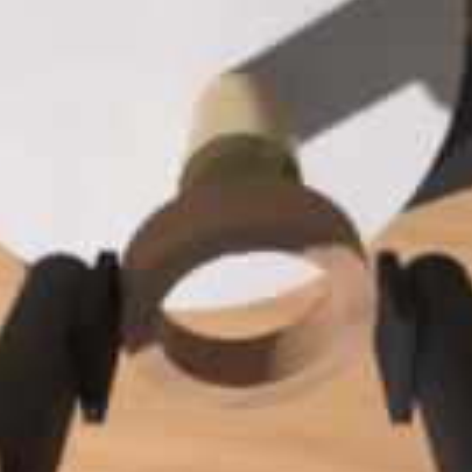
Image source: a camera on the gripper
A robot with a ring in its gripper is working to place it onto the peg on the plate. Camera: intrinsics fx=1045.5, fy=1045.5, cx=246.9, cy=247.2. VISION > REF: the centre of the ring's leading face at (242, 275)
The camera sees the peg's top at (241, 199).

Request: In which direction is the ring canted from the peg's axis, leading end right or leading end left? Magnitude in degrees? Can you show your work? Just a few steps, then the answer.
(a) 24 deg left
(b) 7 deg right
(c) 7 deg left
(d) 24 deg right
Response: Leading end at (242, 275)
10 mm back along its center line: (252, 328)
If it were straight, that would be at (241, 306)
The difference has a component of 10.9 px right
At about 8.15 px/mm, that's 10.9 / 8.15 = 1.3 mm
Its back end leans asin(1.3 / 10) = 7° that way, so its leading end points left
So: c
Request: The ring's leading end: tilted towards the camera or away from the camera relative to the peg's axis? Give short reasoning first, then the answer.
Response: If it were straight, the ring would be seen about 23° from end-on
It's seen about 42° from end-on
Its back end leans 42 - 23 = 19° away from the camera, so its leading end points towards the camera
So: Towards
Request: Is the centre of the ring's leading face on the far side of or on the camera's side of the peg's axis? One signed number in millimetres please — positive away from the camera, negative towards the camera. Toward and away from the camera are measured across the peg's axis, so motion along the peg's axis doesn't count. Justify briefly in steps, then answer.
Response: Leading end at (242, 275), peg at (241, 199)
Gap along the axis ≈ 11.1 mm
Pushed straight on, it lands at (242, 244)
Its miss has a component of 44.6 px away from the camera
Scale that way ≈ 6.74 px/mm
Offset = 44.6 / 6.74 = 6.6 mm
So: 6.6
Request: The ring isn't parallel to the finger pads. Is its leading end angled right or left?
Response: Left
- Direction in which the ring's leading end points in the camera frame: [-0.13, -0.64, 0.76]
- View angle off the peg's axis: 19 deg
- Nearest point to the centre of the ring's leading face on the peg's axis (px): (240, 227)
